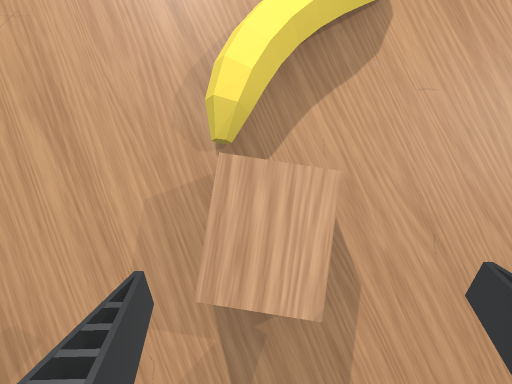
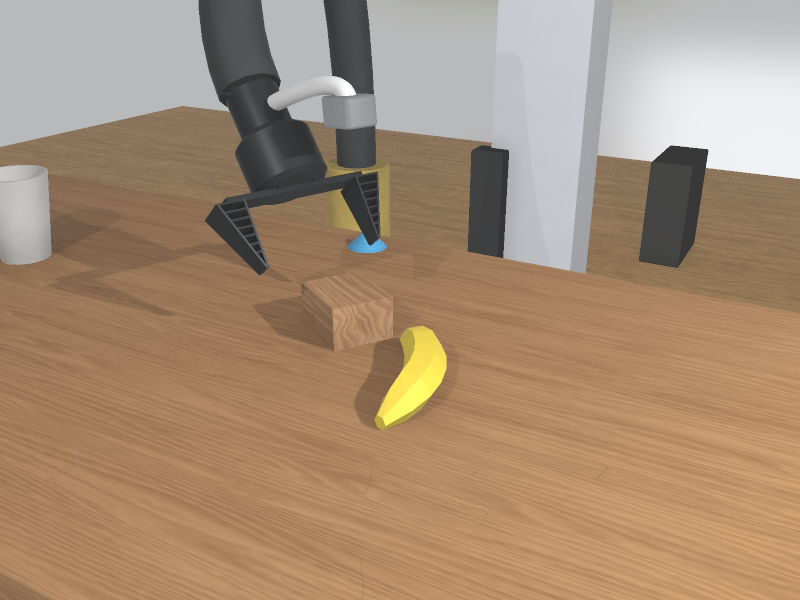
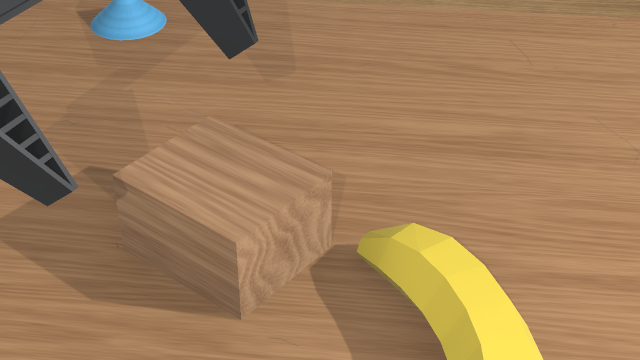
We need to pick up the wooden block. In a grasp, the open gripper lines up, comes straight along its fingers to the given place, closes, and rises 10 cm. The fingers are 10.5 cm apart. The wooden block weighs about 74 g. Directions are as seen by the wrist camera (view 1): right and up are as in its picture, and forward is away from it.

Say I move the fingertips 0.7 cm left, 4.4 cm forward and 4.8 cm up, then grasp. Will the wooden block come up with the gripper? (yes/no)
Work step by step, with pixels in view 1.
Open fingertips: (166, 156) and (392, 150)
Their height above the table: 2.6 cm
Way in: clear.
The fingers overlap it by 2.0 cm from their tips.
Width at the pads: 5.5 cm
Once gripped, the pads press on it about 10° from head-on.
Weight: about 74 g
Center of mass: (267, 233)
The pads can hold that.
Answer: yes
